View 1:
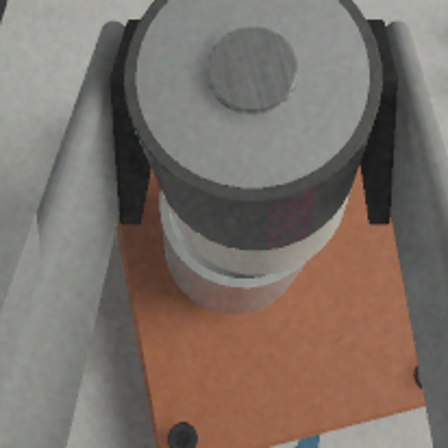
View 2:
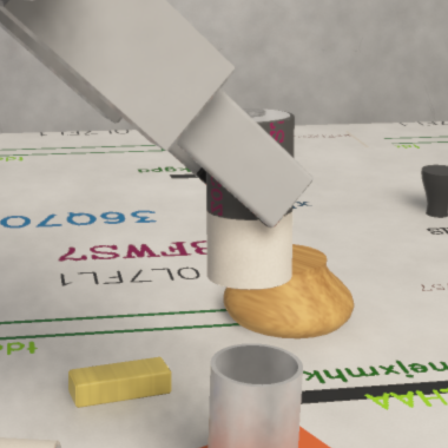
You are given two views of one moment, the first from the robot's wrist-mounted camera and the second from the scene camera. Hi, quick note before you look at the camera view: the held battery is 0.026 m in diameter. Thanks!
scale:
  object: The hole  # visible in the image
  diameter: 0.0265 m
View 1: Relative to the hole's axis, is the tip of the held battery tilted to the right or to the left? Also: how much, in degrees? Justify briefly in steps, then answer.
Tip at [258, 184]
50 mm back along its center line: [252, 72]
If it were straight, that would be at [290, 71]
The difference has a component of 37.3 px to the left
At about 9.96 px/mm, that's 37.3 / 9.96 = 3.7 mm
Its rear end leans asin(3.7 / 50) = 4° that way, so its tip points to the right
Answer: 4 degrees right
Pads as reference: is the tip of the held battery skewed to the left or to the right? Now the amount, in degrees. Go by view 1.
0 degrees
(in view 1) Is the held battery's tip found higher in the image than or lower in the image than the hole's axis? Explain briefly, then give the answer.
Tip at [258, 184], hole at [244, 200]
Gap along the axis ≈ 31.0 mm
Pushed straight in, it lands at [246, 224]
Its miss has a component of 23.6 px toward the bottom of the picture
Scale that way ≈ 5.77 px/mm
Offset = 23.6 / 5.77 = 4.1 mm
Answer: Lower
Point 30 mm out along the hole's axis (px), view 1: [255, 158]
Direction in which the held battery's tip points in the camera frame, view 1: [0.00, 0.40, 0.92]
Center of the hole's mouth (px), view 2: [256, 364]
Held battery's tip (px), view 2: [249, 276]
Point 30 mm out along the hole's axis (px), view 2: [260, 277]
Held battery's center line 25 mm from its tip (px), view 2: [249, 197]
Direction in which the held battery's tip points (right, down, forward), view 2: [0.01, 0.97, 0.25]
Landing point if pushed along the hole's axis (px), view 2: [245, 366]
